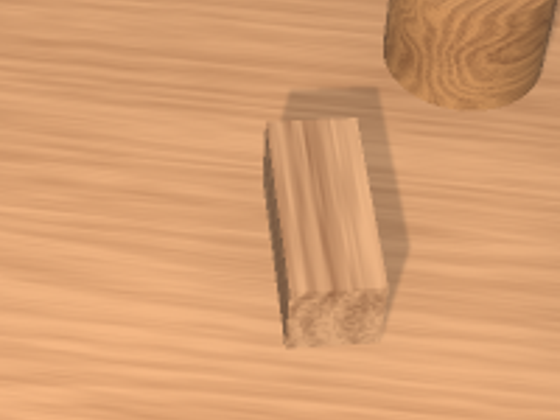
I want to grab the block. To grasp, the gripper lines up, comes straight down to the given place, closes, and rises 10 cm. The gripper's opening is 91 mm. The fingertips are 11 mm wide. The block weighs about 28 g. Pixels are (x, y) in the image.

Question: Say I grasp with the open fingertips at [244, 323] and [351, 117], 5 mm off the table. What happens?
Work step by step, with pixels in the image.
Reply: Way in: clear.
The fingers overlap it by 20 mm from their tips.
They meet a corner or a slope.
That's too steep for friction to hold.
Answer: It slips out as the fingers close.
